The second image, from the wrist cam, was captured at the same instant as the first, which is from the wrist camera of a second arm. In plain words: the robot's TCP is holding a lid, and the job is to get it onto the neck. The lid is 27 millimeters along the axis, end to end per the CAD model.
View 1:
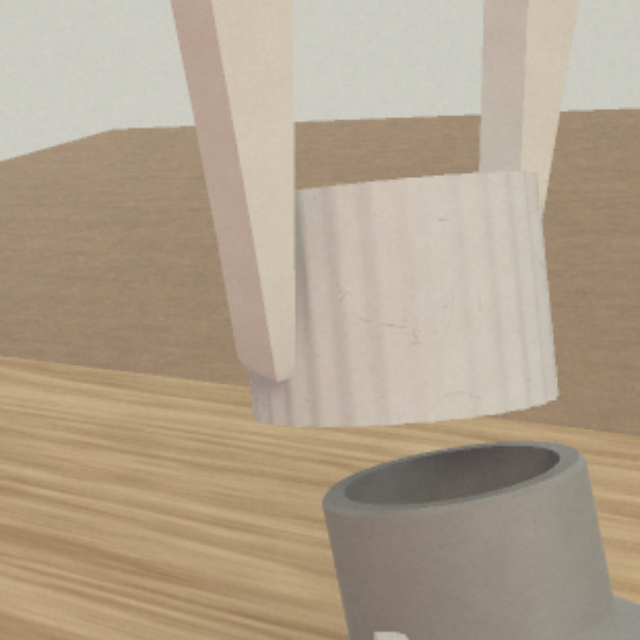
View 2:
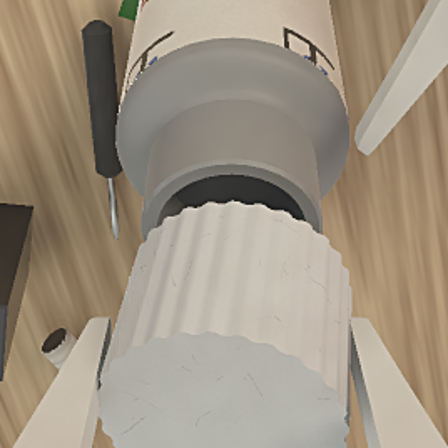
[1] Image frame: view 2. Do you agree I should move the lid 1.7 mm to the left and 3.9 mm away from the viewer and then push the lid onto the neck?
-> No. That move goes the wrong way. Swing the lid's back end 7 deg to the right, pivoting on its leading end. Shift the lid 1.7 mm to the left and 3.9 mm toward the viewer. Then push it straight on.
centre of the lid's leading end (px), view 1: [403, 405]
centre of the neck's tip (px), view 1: [450, 473]
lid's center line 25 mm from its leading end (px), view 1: [384, 206]
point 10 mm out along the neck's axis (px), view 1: [434, 394]
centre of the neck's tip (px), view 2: [231, 231]
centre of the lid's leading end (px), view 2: [241, 285]
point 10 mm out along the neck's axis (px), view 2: [231, 273]
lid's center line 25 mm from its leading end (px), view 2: [222, 407]
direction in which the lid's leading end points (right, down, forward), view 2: [0.13, -0.52, 0.84]
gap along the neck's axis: 9.0 mm
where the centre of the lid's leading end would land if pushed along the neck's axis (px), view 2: [241, 247]
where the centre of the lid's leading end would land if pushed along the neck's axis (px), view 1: [417, 476]
